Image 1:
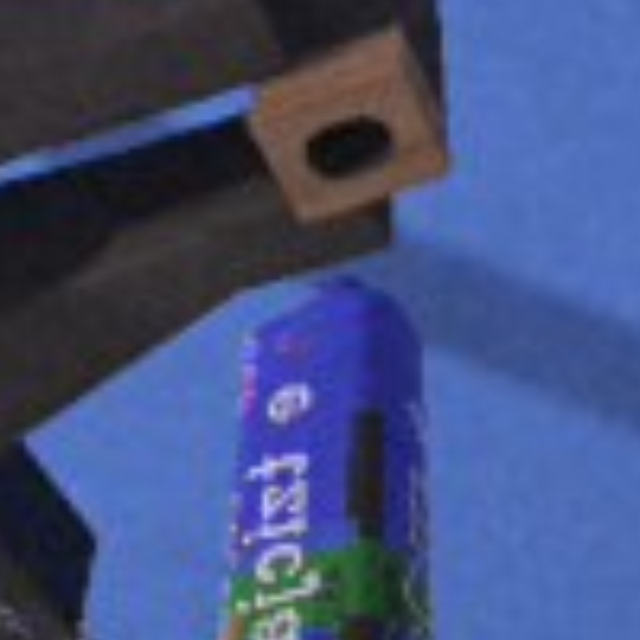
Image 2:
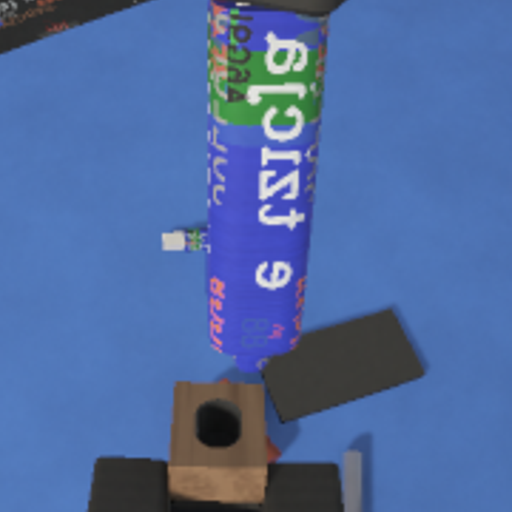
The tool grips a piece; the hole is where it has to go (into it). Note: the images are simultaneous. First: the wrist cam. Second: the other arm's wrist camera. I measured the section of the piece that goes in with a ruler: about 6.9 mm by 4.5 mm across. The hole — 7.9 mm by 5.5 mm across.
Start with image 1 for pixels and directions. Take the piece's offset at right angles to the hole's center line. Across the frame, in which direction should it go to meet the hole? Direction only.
right
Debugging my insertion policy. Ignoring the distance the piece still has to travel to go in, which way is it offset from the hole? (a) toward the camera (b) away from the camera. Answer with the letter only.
b
